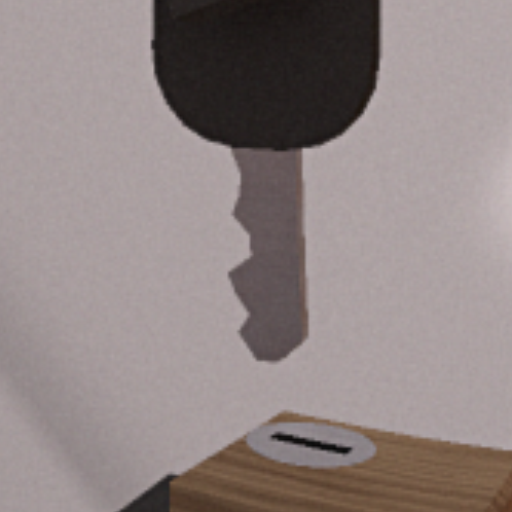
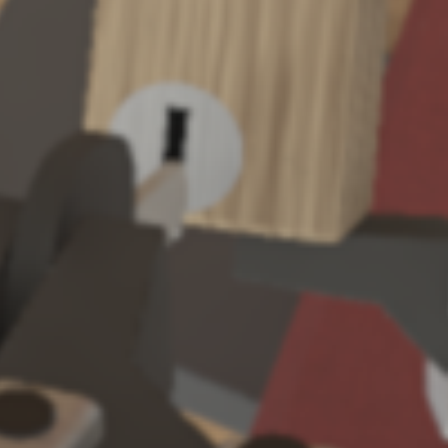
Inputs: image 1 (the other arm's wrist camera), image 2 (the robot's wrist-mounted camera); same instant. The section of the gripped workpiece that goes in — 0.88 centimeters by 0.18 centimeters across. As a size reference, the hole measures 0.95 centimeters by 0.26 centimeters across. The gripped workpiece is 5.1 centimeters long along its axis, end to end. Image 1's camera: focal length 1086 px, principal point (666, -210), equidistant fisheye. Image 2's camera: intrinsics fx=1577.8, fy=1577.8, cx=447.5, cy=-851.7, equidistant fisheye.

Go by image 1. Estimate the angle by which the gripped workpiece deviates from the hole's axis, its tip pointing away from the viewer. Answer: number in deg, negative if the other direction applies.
0
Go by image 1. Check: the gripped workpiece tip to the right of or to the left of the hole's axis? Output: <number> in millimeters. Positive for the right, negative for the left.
-4.7
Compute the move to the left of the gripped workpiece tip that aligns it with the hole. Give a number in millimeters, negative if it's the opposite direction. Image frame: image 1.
-4.7
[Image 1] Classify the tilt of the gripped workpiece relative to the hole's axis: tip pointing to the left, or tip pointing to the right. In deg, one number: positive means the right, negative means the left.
5
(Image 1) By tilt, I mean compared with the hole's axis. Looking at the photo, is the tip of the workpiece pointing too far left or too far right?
It's pointing too far right.
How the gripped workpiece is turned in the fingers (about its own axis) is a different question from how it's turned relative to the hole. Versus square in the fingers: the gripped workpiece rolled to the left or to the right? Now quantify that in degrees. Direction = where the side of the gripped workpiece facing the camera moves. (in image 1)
0°
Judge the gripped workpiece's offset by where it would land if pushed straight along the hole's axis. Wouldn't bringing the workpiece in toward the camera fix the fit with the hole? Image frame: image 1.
No
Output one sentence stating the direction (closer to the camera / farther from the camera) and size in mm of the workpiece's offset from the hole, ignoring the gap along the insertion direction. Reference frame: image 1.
The workpiece is 1.8 mm closer to the camera.
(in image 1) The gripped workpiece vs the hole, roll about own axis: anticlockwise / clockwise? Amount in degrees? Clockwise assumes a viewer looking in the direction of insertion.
0°
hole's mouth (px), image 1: (310, 444)
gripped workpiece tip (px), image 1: (270, 359)
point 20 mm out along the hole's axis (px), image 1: (316, 278)
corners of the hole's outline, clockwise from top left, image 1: (268, 438), (277, 432), (354, 448), (346, 455)
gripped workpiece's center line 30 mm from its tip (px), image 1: (261, 92)
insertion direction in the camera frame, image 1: [-0.06, 0.96, -0.26]
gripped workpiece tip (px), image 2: (178, 197)
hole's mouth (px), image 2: (174, 148)
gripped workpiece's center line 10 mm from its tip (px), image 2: (155, 219)
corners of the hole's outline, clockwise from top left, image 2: (166, 104), (190, 108), (182, 191), (158, 187)
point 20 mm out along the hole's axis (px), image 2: (121, 168)
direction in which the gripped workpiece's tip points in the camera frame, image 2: [0.05, 0.42, 0.91]
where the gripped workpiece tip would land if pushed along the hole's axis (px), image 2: (203, 185)
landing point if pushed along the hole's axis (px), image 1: (268, 445)
